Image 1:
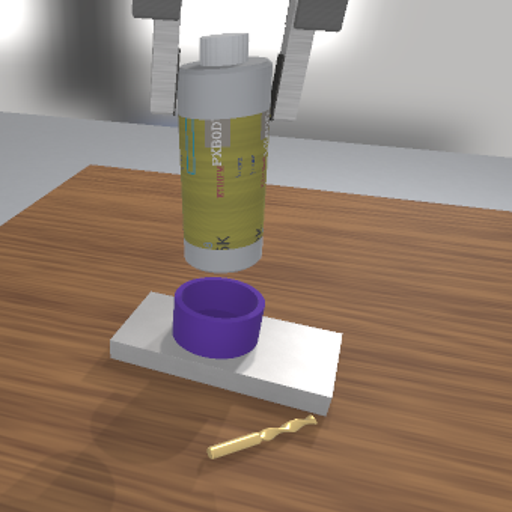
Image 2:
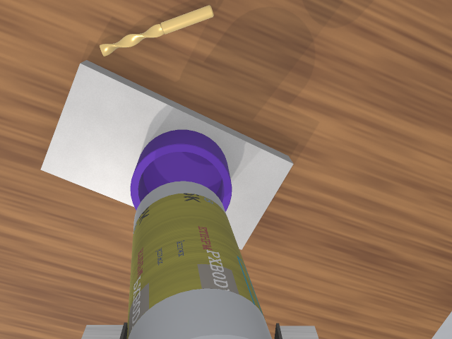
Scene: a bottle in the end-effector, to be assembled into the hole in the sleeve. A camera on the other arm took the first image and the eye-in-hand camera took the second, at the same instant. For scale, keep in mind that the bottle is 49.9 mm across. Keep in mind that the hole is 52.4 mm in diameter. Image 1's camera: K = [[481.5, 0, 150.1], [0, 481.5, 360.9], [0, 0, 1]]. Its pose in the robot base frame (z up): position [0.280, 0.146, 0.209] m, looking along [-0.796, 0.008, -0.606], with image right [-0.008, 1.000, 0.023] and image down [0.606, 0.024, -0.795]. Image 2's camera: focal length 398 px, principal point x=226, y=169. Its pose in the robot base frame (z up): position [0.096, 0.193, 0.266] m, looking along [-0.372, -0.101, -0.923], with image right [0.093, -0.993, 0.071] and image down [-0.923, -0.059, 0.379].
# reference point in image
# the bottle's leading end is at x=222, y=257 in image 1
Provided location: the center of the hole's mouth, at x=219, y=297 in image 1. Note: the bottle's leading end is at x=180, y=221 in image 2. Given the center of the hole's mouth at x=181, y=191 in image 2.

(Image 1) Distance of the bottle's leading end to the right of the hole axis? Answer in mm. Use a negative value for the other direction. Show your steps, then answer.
Leading end at x=222, y=257, hole at x=219, y=297
Gap along the axis ≈ 28.2 mm
Pushed straight in, it lands at x=218, y=294
Its miss has a component of 1.7 px to the left
Scale that way ≈ 1.46 px/mm
Offset = 1.7 / 1.46 = 1.2 mm
=> -1.2
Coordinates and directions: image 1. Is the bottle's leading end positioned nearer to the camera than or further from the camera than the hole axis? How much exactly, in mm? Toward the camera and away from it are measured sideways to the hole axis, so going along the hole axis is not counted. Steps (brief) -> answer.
Image 1: leading end at x=222, y=257, hole at x=219, y=297
Image 2: leading end at x=180, y=221, hole at x=181, y=191
Let g be the gap along the axis, d the offset away from image 1's camera, and s the offset to the right in image 1
s ≈ -1.2 mm
In image 1 it looks 26.6 mm out along the axis: 0.87 g + 0.49 d = 26.6
In image 2 it looks 15.9 mm out along the axis: 0.43 g + 0.89 d - 0.13 s = 15.9
Solving: g = 28.3 mm, d = 4.0 mm
=> Further, 4.0 mm
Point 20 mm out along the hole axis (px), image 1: x=222, y=271
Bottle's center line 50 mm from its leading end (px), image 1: x=223, y=179
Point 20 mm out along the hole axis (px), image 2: x=180, y=207
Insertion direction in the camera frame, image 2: [-0.07, -0.38, 0.92]
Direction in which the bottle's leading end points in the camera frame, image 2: [-0.18, -0.39, 0.91]
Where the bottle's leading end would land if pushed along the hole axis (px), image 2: x=182, y=198
